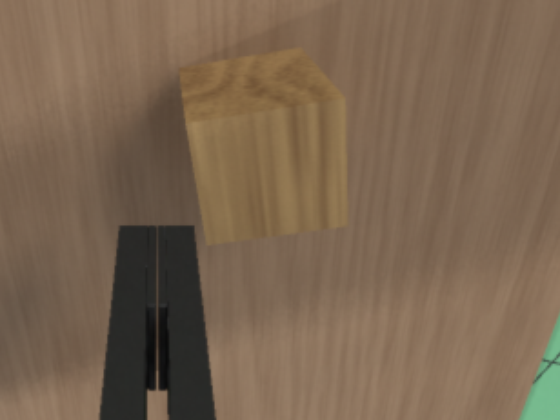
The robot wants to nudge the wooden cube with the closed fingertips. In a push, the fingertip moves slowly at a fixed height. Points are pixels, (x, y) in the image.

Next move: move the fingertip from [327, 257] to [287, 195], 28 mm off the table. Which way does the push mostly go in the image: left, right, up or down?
up

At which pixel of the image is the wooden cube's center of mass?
[256, 140]

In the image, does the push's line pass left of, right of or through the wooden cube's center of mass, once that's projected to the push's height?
Through it

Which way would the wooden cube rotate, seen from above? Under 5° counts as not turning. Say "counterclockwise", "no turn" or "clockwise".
no turn
